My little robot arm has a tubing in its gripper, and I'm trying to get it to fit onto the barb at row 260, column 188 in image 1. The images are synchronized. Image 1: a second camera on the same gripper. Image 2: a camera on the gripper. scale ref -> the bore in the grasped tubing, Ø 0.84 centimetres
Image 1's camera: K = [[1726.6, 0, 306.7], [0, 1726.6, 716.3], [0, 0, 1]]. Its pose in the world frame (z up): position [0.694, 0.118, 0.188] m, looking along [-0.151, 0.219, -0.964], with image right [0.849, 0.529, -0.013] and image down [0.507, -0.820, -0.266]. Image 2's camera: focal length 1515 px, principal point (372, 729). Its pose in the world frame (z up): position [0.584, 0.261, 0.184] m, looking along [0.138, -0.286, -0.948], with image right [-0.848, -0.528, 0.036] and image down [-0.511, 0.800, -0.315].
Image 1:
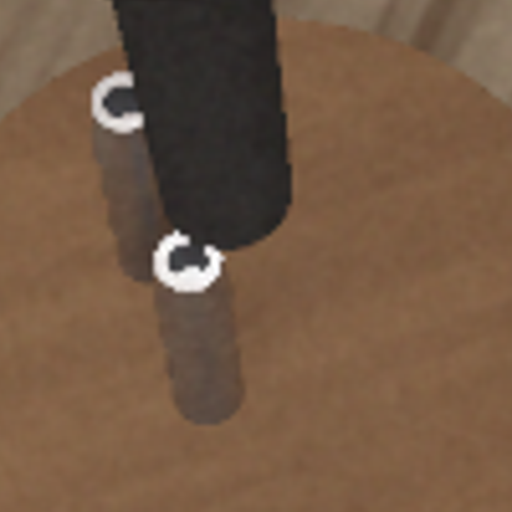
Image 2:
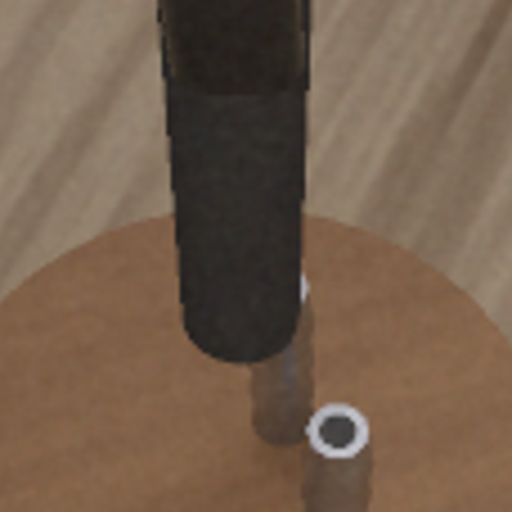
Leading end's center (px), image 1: (227, 192)
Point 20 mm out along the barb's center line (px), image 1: (169, 134)
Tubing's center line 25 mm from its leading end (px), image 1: (197, 25)
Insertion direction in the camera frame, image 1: [0.01, 0.27, 0.96]
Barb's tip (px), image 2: (278, 287)
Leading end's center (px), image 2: (240, 315)
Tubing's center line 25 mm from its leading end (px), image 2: (237, 144)
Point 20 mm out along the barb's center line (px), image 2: (273, 162)
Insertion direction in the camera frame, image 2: [-0.04, 0.32, 0.95]
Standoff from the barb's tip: 2.8 mm
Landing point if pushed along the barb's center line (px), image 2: (242, 330)
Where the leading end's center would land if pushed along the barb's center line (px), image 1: (228, 208)
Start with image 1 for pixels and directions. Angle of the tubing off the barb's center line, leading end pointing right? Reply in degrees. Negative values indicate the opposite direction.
2
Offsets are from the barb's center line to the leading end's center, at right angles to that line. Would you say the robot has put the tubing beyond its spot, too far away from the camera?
Yes
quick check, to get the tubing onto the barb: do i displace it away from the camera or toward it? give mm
toward the camera, 4.9 mm
